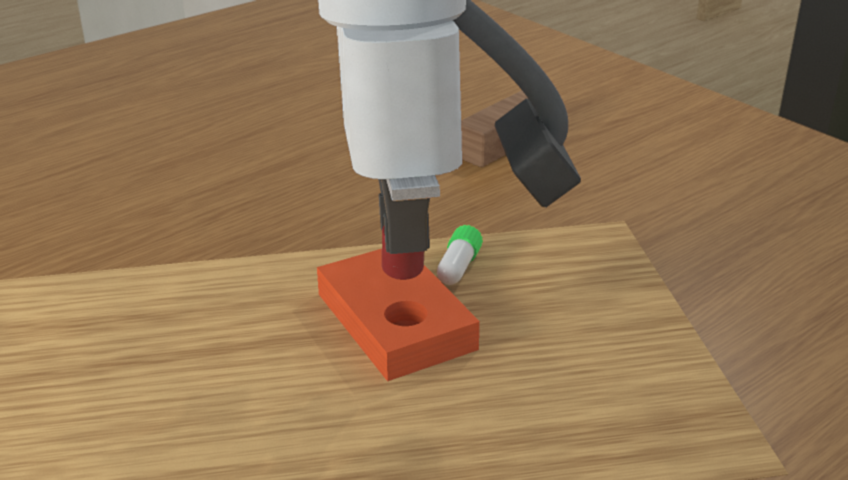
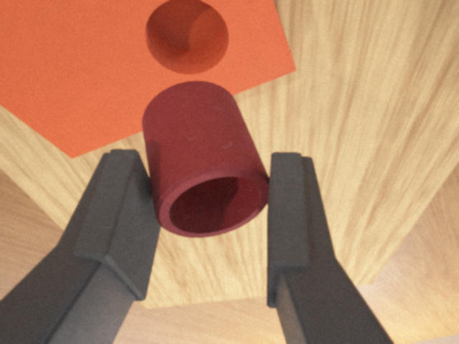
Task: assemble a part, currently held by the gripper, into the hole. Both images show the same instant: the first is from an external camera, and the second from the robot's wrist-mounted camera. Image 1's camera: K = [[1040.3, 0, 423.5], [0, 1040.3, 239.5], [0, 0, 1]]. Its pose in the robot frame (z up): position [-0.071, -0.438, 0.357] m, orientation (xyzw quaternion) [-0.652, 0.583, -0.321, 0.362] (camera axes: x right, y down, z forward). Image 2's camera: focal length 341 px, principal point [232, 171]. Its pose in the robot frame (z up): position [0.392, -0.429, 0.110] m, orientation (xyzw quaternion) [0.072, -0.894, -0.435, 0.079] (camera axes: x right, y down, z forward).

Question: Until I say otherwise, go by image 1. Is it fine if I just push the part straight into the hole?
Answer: Not yet. Swing the part's tail end 2 deg left and 11 deg to the far side, pivoting on its leading end. Move the part 1.2 mm right and 1.0 mm to the far side. Then guide it straight in.

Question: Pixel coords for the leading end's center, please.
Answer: [402, 264]

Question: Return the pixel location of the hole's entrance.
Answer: [405, 313]

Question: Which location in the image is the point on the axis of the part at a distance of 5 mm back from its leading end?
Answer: [402, 258]

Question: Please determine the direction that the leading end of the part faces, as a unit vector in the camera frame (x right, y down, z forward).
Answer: [-0.04, 0.73, 0.68]

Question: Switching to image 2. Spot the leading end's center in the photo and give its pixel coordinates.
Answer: [191, 122]

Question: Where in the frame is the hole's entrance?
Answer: [187, 39]

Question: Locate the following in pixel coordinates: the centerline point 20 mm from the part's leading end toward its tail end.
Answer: [211, 189]

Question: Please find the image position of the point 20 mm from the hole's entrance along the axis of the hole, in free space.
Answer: [187, 83]

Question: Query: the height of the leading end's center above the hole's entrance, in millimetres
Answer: 32.5 mm

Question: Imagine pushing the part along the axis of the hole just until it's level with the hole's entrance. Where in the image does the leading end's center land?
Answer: [191, 43]

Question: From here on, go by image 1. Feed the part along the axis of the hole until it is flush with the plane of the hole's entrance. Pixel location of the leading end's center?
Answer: [403, 314]

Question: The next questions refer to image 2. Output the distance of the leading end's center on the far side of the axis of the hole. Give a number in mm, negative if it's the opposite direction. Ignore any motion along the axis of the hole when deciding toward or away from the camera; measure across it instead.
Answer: +1.2
